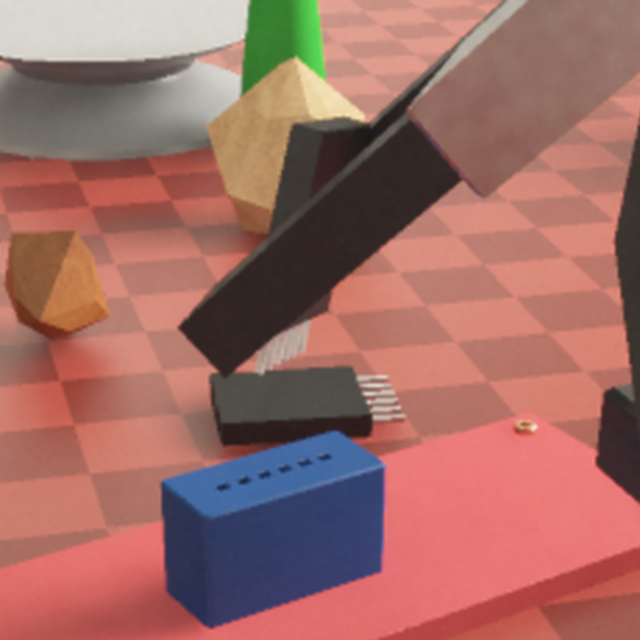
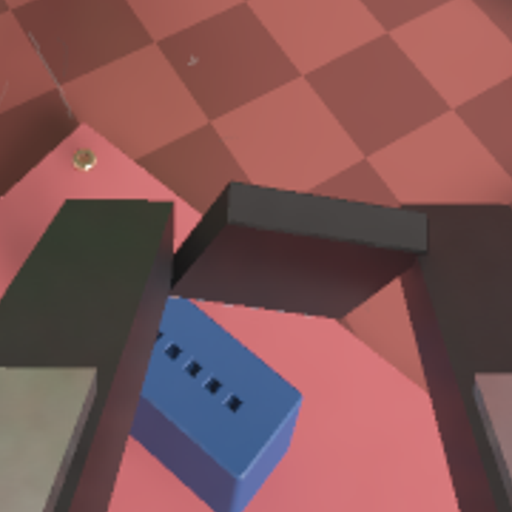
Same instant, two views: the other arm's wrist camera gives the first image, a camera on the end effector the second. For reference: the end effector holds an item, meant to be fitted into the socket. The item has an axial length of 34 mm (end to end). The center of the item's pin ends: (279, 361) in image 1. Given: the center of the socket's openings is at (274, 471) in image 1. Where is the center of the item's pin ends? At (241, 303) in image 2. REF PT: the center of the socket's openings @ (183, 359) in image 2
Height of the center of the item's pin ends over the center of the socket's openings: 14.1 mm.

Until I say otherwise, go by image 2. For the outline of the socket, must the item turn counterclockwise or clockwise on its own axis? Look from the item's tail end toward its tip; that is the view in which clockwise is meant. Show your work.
Across its tip, its midline runs from (170, 293) to (310, 312)
Matched to the socket, that would run from (188, 250) to (295, 356)
So it's rolled about 37° counterclockwise
=> Clockwise
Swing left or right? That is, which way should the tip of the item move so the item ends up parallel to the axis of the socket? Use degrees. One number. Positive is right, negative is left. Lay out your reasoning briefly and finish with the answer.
Tip at (241, 303)
30 mm back along its center line: (318, 229)
If it were straight, that would be at (261, 181)
The difference has a component of 62.0 px right
At about 9.29 px/mm, that's 62.0 / 9.29 = 6.7 mm
Its tail end leans asin(6.7 / 30) = 13° that way, so its tip points left
=> 13
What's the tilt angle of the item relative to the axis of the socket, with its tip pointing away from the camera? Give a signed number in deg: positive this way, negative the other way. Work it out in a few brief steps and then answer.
Tip at (241, 303)
30 mm back along its center line: (318, 229)
If it were straight, that would be at (261, 181)
The difference has a component of 35.7 px towards the camera
At about 8.46 px/mm, that's 35.7 / 8.46 = 4.2 mm
Its tail end leans asin(4.2 / 30) = 8° that way, so its tip points away from the camera
=> 8
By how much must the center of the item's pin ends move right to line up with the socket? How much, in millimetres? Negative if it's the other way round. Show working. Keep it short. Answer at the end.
Tip at (241, 303), socket at (183, 359)
Gap along the axis ≈ 14.1 mm
Pushed straight in, it lands at (233, 349)
Its miss has a component of 49.3 px right
Scale that way ≈ 7.44 px/mm
Offset = 49.3 / 7.44 = 6.6 mm
=> -6.6
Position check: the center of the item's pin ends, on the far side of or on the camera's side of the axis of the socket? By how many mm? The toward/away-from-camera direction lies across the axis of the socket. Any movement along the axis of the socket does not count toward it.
Far side, 2.1 mm
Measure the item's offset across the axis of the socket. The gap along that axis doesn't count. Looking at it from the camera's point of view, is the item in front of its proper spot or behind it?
behind
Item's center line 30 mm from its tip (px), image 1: (326, 152)
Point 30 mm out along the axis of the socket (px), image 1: (272, 273)
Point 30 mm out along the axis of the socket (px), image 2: (192, 253)
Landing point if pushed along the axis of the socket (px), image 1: (280, 450)
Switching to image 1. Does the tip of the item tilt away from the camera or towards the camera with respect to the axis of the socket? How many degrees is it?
Towards, 8°
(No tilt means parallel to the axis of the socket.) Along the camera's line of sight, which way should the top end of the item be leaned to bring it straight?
Toward the camera
